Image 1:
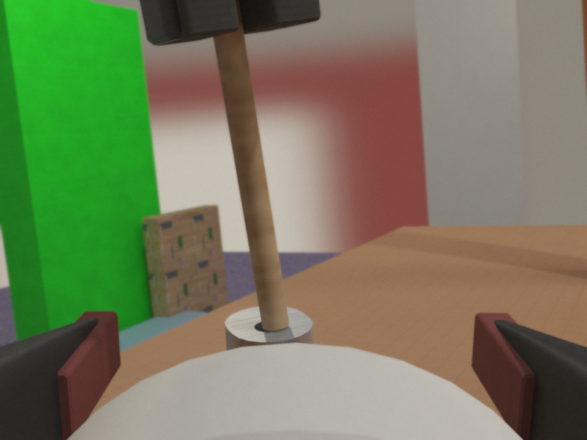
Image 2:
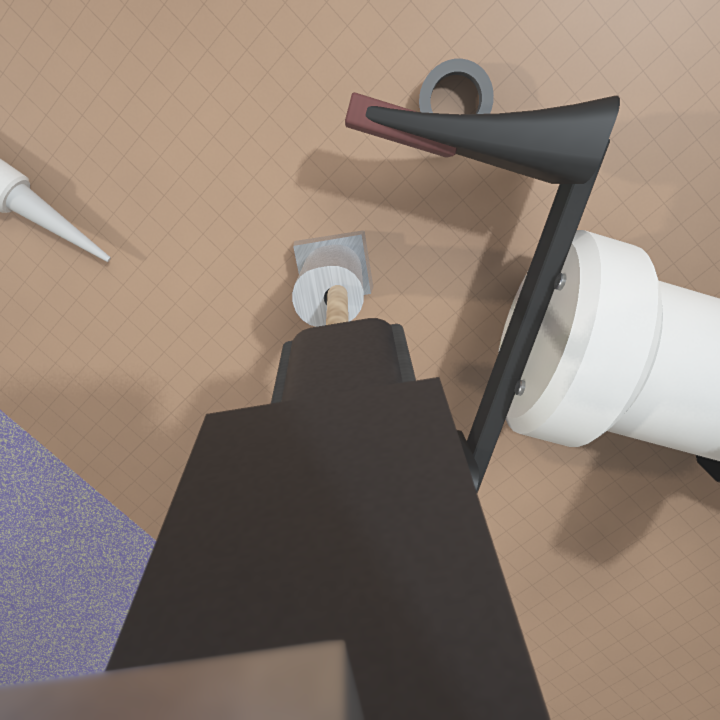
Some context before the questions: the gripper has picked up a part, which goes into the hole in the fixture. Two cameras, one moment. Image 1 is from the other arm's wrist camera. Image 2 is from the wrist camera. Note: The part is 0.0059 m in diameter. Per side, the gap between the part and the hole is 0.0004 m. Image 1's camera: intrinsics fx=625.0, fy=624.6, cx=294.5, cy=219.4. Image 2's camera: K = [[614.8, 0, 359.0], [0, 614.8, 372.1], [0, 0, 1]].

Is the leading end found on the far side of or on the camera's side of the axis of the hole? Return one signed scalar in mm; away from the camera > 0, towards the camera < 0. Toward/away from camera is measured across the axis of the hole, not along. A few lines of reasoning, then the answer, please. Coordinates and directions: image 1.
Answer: Image 1: leading end at (275, 324), hole at (269, 326)
Image 2: leading end at (337, 294), hole at (335, 298)
Let g be the gap along the axis, d the offset away from image 1's camera, and s the offset to the right in image 1
s ≈ 1.3 mm
In image 1 it looks 0.2 mm out along the axis: 0.93 g + 0.38 d = 0.2
In image 2 it looks 0.7 mm across the axis (right is positive): -1.0 d + 0.09 s = 0.7
Solving: g = 0.5 mm, d = -0.6 mm
Answer: -0.6
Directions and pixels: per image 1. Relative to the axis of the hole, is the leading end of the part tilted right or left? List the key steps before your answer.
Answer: Leading end at (275, 324)
50 mm back along its center line: (237, 92)
If it were straight, that would be at (263, 89)
The difference has a component of 25.9 px left
At about 5.06 px/mm, that's 25.9 / 5.06 = 5.1 mm
Its tail end leans asin(5.1 / 50) = 6° that way, so its leading end points right
Answer: right
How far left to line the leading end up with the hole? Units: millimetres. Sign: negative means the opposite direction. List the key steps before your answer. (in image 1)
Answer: Leading end at (275, 324), hole at (269, 326)
Gap along the axis ≈ 0.5 mm
Pushed straight in, it lands at (275, 326)
Its miss has a component of 6.2 px right
Scale that way ≈ 4.6 px/mm
Offset = 6.2 / 4.6 = 1.3 mm
Answer: 1.3
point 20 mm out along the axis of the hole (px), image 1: (264, 237)
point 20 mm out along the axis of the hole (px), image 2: (332, 314)
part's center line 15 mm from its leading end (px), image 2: (337, 312)
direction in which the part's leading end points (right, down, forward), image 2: [-0.03, -0.44, 0.90]
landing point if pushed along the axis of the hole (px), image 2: (337, 294)
